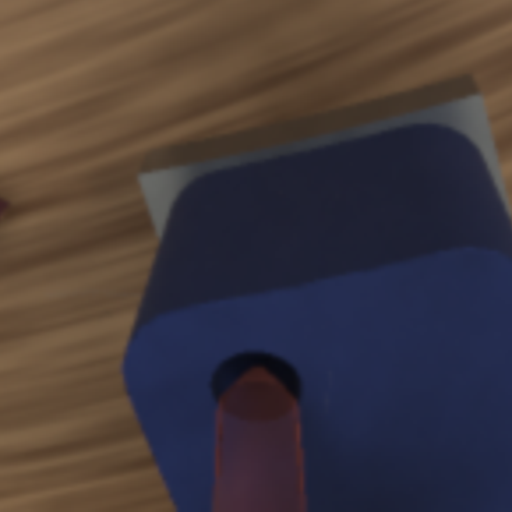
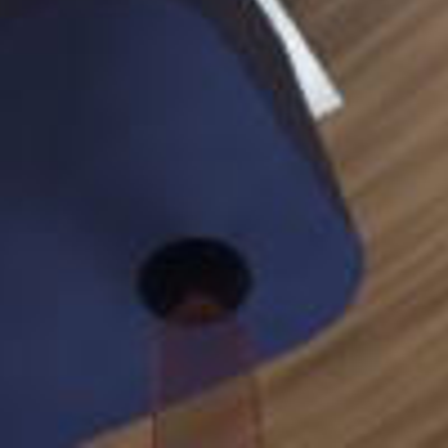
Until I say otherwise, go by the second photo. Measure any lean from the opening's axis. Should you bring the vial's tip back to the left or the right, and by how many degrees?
The left, 3.0°

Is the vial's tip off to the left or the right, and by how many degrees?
The right, 3.0°

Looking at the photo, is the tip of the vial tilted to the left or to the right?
To the right.

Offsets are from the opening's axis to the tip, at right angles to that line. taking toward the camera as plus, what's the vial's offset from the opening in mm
-2.6 mm

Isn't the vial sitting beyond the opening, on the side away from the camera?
Yes
